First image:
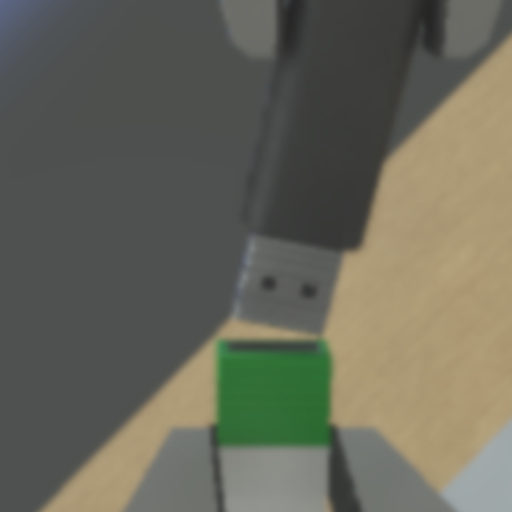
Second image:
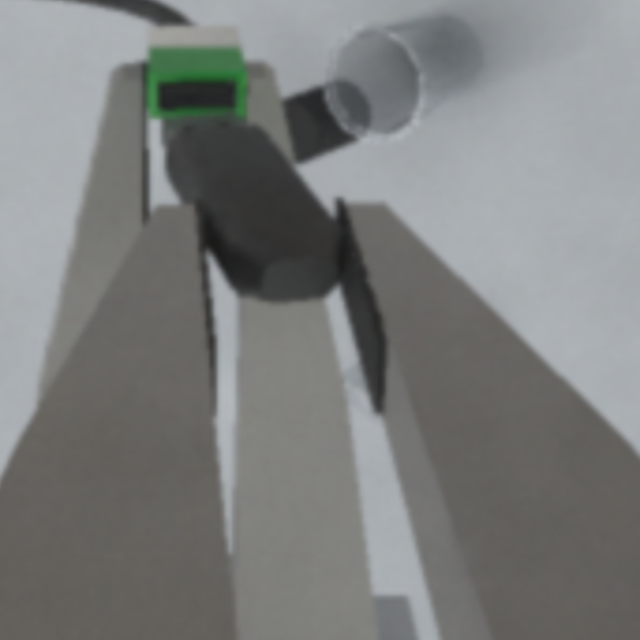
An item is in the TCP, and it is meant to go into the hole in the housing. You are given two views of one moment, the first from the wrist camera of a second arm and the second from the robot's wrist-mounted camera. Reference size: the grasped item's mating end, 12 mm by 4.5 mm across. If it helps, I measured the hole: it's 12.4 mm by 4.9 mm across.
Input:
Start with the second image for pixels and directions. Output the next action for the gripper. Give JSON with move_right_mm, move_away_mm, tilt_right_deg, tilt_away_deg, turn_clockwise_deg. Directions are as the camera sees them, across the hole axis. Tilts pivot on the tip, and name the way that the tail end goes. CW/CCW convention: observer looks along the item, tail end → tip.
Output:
{"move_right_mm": 0.5, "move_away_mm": -3.7, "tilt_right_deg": -11, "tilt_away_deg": -2, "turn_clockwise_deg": 0}
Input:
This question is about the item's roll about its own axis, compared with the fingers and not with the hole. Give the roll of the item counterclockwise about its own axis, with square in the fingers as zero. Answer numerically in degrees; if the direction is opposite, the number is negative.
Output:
0
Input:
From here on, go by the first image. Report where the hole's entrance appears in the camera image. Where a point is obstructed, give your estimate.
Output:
[273, 346]
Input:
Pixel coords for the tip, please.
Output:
[276, 324]
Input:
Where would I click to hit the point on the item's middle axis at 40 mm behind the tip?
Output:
[354, 12]
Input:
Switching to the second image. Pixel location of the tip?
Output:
[198, 127]
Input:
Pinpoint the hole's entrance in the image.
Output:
[197, 95]
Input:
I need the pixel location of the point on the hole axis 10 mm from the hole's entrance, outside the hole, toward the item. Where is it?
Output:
[200, 117]
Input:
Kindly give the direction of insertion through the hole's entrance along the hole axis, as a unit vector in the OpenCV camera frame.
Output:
[-0.01, -0.45, 0.89]
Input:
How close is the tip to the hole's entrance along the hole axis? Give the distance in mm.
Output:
4.3 mm
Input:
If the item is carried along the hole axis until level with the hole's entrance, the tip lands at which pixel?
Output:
[197, 118]
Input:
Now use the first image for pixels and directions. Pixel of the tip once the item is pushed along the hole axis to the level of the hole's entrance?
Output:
[275, 355]
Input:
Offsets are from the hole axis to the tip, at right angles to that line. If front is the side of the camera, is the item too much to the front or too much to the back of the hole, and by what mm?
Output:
Too much to the front, 3.8 mm.
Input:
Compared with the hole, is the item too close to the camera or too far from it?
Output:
Too close
